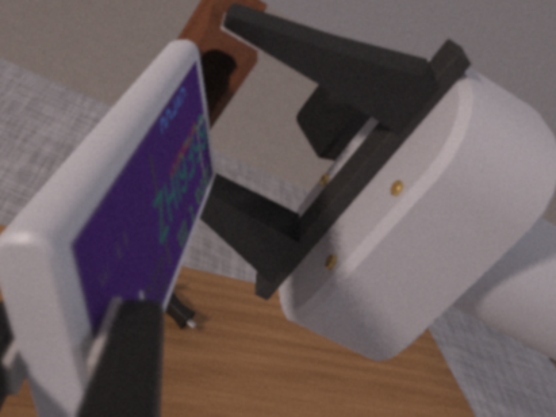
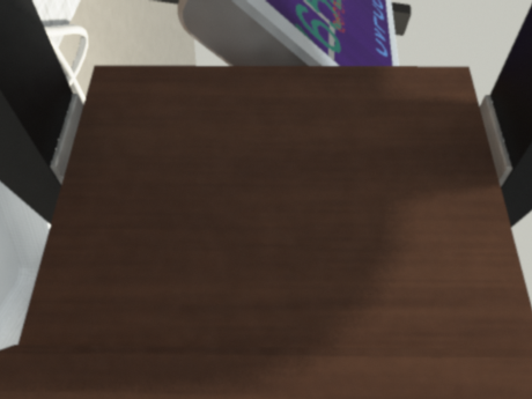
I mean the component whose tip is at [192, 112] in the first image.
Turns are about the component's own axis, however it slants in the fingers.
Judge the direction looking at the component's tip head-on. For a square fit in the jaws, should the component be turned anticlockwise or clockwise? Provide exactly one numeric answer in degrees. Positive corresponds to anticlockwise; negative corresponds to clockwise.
5.7

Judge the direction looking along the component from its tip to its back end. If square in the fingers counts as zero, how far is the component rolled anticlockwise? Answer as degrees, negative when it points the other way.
-5.7

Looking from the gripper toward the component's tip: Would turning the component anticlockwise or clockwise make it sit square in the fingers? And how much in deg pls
5.7 deg clockwise

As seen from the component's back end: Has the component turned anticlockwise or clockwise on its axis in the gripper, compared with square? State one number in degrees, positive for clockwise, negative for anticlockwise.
-5.7
